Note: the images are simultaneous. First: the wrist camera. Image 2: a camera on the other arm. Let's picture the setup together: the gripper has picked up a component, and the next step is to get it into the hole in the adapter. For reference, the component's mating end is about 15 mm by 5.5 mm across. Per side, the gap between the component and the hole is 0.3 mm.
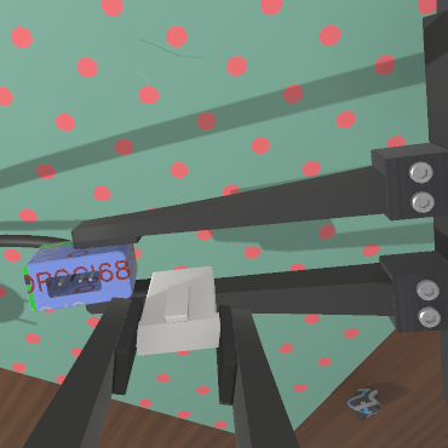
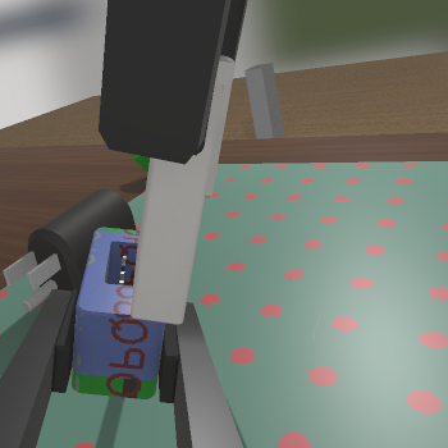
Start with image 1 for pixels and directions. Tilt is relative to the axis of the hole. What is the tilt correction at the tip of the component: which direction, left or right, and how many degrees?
Left, 3°
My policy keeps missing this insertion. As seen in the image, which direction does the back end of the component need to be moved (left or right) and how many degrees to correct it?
Right, 3 degrees
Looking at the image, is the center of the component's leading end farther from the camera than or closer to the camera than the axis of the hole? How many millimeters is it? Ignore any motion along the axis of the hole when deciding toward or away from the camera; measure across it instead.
17.1 mm closer
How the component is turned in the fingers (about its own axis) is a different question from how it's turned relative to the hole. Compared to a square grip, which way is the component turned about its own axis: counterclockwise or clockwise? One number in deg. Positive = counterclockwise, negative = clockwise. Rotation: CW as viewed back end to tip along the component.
12
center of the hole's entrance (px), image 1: [73, 284]
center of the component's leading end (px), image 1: [183, 278]
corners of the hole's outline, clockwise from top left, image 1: [44, 278], [98, 270], [102, 290], [49, 298]
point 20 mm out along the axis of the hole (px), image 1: [54, 320]
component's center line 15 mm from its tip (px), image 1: [181, 307]
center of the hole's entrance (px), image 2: [123, 261]
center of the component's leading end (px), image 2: [156, 284]
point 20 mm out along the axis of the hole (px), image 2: [133, 163]
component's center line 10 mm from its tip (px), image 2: [169, 205]
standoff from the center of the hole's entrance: 16.7 mm
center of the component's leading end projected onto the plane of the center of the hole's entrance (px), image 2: [143, 398]
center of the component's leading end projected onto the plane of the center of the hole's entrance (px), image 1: [183, 253]
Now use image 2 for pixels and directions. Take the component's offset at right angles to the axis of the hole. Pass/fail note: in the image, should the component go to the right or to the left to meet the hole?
To the left
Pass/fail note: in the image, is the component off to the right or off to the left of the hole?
Off to the right
